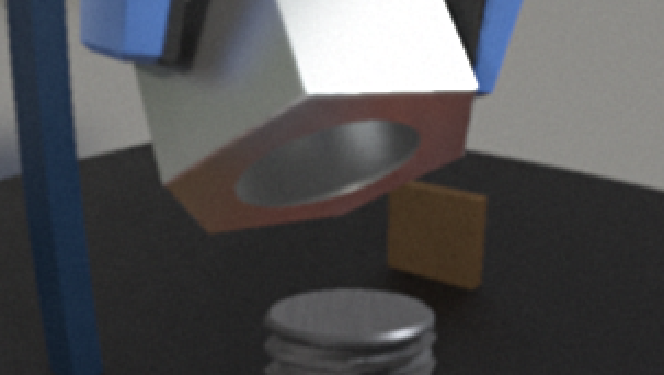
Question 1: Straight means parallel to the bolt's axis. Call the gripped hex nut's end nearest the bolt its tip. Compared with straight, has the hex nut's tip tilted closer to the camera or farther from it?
Closer to the camera.

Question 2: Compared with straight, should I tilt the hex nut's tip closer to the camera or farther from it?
Farther from the camera.

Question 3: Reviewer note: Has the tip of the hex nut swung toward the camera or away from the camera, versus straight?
The tip has swung 28° toward the camera.

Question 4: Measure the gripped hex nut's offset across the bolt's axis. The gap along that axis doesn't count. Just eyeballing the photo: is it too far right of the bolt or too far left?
It's too far left.

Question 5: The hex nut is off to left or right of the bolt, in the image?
Left

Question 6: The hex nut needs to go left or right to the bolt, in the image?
Right

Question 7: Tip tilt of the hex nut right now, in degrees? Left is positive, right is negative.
-16°
